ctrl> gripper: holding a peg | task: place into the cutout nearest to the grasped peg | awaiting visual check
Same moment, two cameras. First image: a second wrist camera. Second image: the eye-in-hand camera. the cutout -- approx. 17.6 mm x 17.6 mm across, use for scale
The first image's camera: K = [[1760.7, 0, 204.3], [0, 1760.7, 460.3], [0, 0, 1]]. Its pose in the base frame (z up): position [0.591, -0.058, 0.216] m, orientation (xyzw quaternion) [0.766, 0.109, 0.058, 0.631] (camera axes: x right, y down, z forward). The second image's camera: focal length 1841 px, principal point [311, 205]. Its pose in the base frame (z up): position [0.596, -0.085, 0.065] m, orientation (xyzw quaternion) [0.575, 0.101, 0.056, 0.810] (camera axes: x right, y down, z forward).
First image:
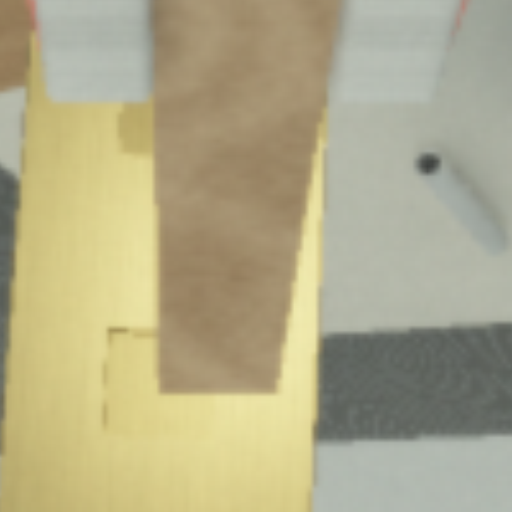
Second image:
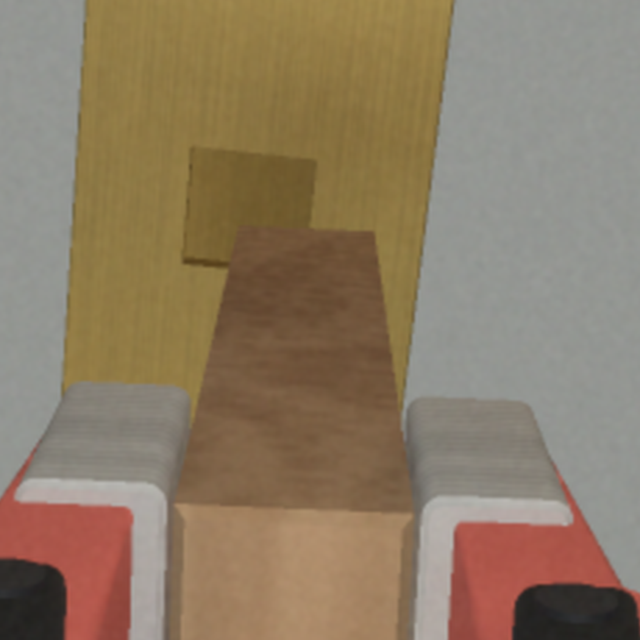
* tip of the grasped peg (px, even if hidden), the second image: [303, 293]
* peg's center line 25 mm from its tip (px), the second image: [301, 344]
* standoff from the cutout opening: 28.0 mm
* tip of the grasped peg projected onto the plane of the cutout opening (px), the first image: [218, 387]
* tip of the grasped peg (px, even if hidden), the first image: [216, 341]
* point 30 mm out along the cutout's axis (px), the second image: [229, 289]
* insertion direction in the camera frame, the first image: [0.02, 0.20, 0.98]
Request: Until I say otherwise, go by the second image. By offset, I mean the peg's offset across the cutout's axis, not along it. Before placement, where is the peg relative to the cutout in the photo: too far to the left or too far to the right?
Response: It's too far to the right.
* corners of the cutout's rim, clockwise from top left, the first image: [108, 328], [218, 332], [212, 440], [101, 435]
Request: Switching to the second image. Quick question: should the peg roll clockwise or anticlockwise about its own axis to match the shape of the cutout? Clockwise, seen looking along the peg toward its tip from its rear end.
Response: clockwise
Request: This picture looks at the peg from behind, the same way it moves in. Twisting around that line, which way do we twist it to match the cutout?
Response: Clockwise.
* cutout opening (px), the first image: [160, 383]
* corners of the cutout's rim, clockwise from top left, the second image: [191, 145], [317, 159], [304, 277], [181, 264]
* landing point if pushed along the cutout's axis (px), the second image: [314, 221]
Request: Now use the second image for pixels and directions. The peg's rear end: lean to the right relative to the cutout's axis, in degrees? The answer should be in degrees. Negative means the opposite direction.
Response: 1
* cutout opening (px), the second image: [248, 212]
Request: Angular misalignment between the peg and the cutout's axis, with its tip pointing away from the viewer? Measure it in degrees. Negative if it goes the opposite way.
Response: 8
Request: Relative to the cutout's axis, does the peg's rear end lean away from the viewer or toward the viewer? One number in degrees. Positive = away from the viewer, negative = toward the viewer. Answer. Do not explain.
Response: -8
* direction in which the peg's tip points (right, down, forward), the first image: [-0.02, 0.33, 0.94]
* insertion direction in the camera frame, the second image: [0.05, -0.32, 0.95]
